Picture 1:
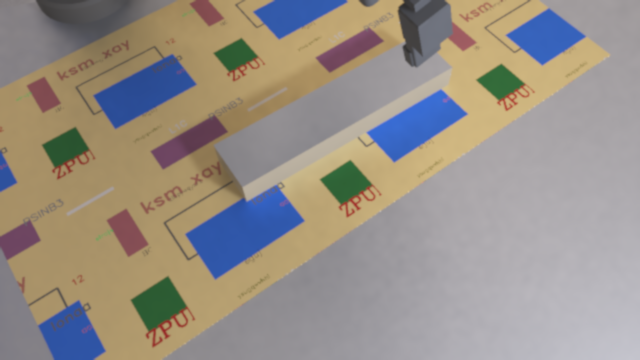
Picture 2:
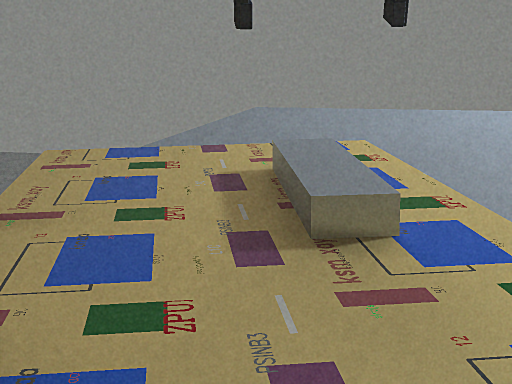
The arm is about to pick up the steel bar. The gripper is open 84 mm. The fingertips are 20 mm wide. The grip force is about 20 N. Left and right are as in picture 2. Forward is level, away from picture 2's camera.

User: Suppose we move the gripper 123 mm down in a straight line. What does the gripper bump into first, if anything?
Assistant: The table
